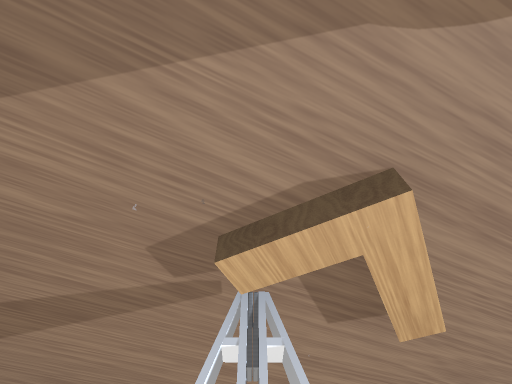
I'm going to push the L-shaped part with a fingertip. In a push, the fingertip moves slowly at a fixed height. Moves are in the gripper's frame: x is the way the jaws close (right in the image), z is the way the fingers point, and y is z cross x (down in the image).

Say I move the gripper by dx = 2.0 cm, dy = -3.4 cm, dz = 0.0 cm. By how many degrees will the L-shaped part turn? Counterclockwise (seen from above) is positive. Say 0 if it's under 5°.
-22

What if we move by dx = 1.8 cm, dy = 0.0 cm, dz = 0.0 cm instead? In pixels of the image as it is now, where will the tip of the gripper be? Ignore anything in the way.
[291, 298]

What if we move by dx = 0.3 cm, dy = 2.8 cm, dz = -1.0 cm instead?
[258, 352]
